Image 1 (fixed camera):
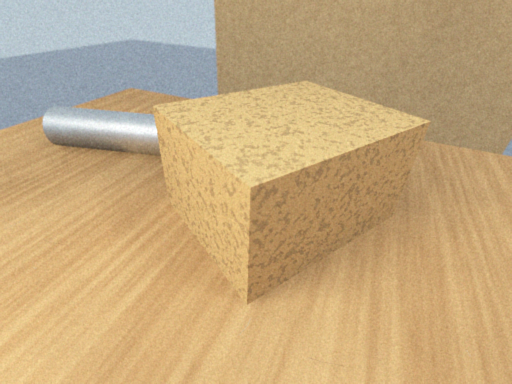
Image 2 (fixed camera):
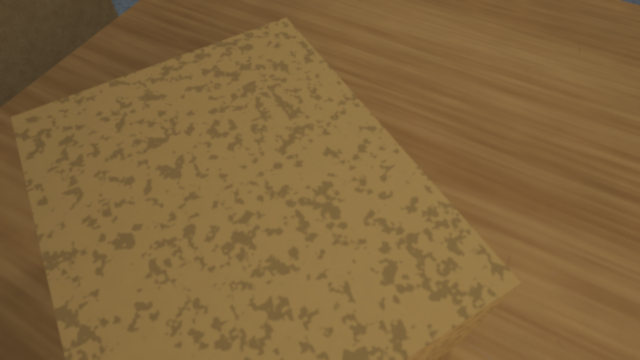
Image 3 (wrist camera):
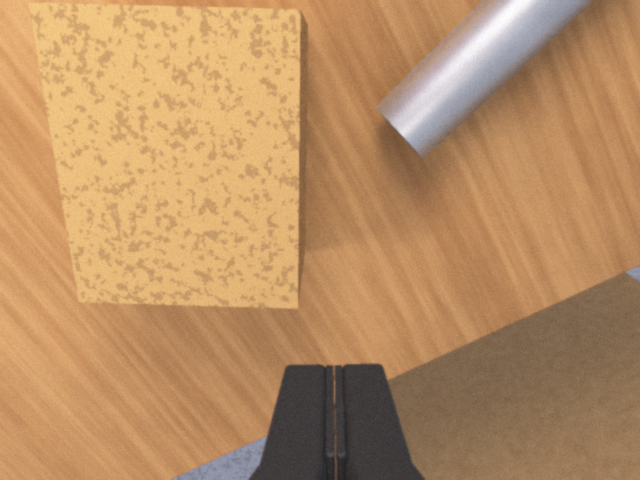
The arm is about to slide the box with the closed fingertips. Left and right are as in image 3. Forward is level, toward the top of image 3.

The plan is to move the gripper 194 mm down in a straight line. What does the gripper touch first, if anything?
The box
